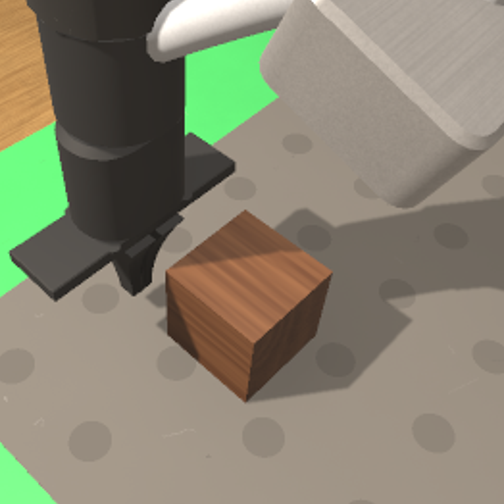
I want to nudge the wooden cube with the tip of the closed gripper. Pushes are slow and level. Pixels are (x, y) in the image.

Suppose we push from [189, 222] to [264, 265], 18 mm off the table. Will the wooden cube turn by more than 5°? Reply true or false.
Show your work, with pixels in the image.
In the image, it goes mostly right.
The center of mass is at [245, 305]. Projected to the push's height, it's at [244, 310].
The push's line passes above the center of mass.
Pushing right, above the center of mass, turns it clockwise.
Answer: true
